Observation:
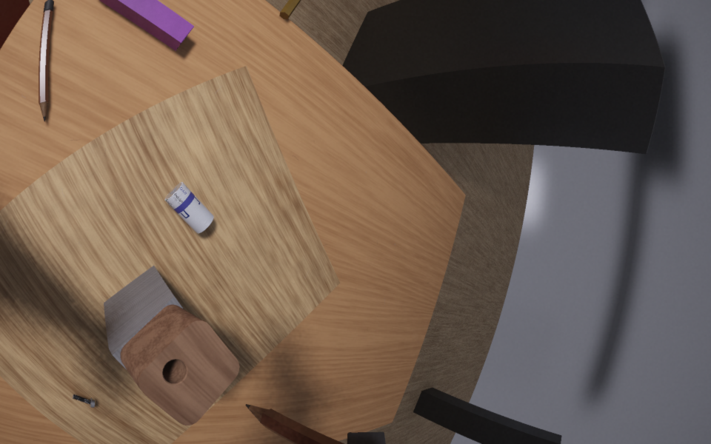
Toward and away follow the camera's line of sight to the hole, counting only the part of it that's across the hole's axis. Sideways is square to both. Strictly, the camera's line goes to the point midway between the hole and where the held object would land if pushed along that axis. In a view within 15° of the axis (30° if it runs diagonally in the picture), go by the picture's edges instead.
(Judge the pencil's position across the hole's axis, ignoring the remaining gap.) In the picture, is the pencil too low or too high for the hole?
It's too high in the picture.

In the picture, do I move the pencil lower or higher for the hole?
Move it lower in the picture.

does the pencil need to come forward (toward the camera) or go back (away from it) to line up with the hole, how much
forward, 4.6 mm

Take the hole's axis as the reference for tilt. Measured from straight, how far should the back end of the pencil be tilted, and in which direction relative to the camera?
2°, away from the camera

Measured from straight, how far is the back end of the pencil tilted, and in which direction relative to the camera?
2°, toward the camera

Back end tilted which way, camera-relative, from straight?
Toward the camera.
